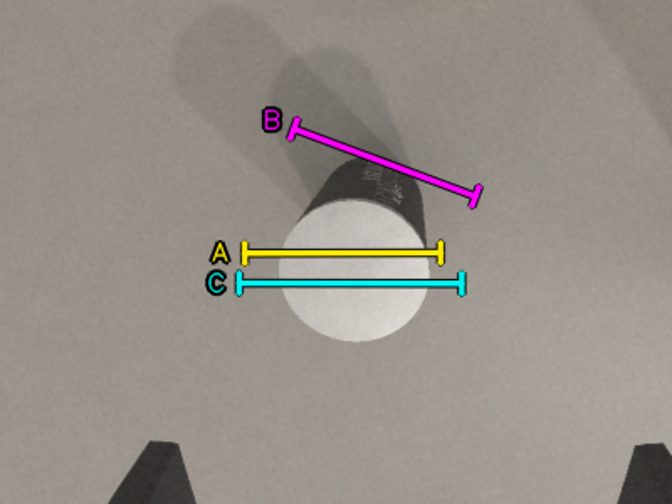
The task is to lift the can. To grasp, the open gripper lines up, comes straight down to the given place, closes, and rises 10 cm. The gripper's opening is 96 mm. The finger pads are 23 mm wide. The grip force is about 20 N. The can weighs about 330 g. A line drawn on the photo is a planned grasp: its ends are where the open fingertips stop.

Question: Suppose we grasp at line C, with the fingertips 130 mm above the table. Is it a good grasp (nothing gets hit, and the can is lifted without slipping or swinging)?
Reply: No
